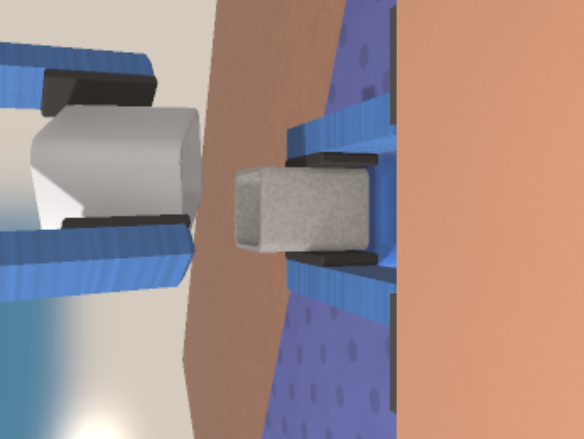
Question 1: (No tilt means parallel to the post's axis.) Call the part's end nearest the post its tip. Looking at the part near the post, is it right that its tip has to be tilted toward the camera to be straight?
No
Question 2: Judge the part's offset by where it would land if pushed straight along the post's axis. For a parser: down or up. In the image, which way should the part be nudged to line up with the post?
down
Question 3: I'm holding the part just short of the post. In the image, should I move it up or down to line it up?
down
